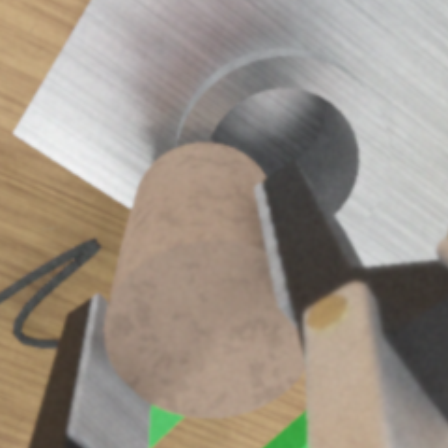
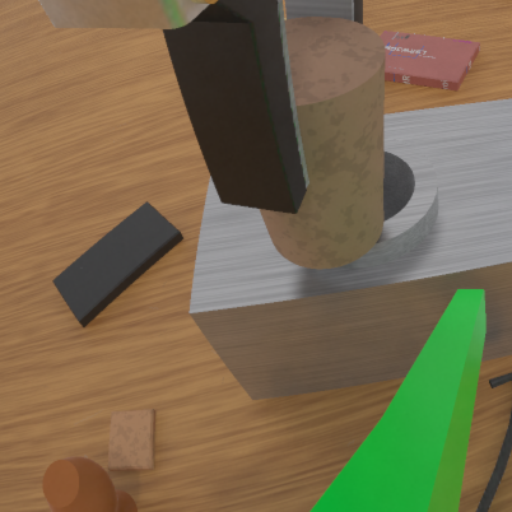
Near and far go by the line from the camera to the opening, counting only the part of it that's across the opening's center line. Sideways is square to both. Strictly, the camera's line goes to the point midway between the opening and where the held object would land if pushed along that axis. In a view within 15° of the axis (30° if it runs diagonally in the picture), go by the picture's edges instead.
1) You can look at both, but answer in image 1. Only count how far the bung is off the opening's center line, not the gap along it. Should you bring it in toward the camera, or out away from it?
In toward the camera

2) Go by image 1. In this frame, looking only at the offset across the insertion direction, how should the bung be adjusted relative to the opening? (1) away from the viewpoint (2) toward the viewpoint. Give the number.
2

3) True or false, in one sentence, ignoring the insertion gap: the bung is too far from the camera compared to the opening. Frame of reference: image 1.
True, it is too far from the camera.

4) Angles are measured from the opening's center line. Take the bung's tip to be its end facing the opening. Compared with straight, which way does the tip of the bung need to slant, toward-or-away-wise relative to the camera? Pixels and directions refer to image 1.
Away from the camera

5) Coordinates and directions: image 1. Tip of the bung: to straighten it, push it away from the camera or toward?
Away

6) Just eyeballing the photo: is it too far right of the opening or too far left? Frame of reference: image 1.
It's too far left.

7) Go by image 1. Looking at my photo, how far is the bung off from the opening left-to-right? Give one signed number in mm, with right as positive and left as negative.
-16 mm
